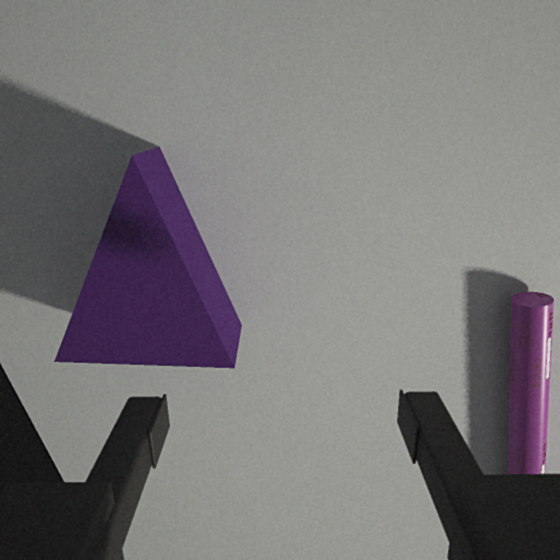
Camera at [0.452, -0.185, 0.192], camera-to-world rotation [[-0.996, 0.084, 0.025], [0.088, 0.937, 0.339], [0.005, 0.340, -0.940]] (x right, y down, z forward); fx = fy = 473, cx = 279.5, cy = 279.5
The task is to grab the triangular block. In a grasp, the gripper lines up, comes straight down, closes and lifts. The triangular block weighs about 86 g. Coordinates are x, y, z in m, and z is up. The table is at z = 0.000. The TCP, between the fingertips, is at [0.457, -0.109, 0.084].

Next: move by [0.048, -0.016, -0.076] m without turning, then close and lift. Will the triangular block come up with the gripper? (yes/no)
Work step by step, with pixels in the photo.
Open fingertips: [85, 276] and [235, 273]
Their height above the table: 0.008 m
Way in: clear.
The fingers overlap it by 0.030 m from their tips.
Width at the pads: 0.048 m
Once gripped, the pads press on it about 25° from head-on.
Weight: about 86 g
Center of mass: [153, 283], 0.000 m horizontally from the middle of where it's gripped
The pads can hold that.
Answer: yes
